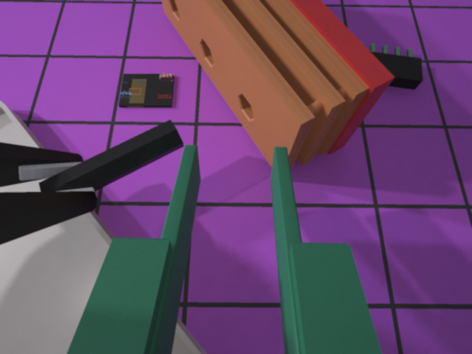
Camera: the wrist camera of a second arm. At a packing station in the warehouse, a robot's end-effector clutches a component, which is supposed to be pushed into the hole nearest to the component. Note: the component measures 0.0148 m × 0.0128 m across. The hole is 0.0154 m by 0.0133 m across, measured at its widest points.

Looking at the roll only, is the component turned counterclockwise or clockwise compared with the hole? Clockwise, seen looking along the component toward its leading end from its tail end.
counterclockwise

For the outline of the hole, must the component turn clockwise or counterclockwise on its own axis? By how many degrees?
clockwise, 14°

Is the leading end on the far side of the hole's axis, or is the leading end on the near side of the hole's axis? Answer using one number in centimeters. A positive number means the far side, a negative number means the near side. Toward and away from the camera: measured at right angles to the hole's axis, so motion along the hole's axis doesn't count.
-0.6
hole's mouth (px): (245, 107)
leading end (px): (177, 133)
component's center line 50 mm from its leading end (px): (77, 182)
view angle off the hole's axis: 71°
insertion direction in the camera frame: [0.86, -0.47, 0.20]
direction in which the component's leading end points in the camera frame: [0.86, -0.47, 0.20]
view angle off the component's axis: 84°
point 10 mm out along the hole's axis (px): (229, 116)
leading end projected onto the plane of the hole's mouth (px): (246, 99)
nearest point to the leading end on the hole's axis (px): (179, 140)
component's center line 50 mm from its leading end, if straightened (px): (77, 182)
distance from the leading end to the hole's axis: 0.7 cm
